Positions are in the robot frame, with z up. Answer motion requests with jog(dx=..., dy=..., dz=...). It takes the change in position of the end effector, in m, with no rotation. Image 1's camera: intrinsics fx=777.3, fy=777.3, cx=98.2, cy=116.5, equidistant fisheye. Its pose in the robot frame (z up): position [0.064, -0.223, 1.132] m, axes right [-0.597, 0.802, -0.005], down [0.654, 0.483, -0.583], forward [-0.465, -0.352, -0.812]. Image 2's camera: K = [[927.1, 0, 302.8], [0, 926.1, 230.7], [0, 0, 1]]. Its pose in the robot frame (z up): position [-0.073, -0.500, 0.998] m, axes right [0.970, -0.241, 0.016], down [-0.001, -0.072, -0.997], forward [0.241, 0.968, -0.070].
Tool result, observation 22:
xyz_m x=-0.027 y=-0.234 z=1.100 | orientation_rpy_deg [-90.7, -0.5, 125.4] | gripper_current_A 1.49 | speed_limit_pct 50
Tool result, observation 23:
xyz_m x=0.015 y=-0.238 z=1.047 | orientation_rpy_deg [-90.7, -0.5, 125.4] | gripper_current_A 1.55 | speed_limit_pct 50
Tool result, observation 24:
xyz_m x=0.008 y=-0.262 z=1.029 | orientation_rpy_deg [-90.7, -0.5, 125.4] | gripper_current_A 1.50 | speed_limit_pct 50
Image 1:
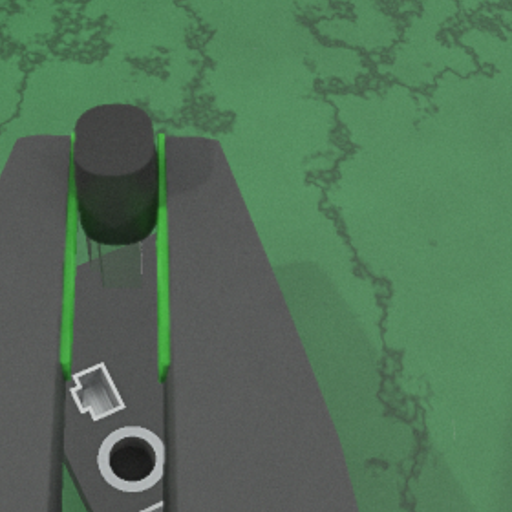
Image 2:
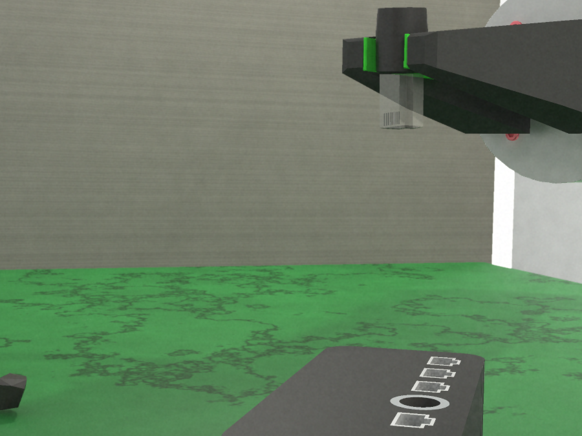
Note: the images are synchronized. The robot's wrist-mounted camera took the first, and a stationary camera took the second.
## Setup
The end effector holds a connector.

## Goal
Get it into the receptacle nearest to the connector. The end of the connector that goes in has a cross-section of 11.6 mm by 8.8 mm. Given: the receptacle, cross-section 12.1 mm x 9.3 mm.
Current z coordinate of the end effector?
1.029
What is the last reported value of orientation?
[-90.7, -0.5, 125.4]
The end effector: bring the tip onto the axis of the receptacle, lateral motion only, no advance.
jog(dx=0.004, dy=-0.003, dz=0.000)
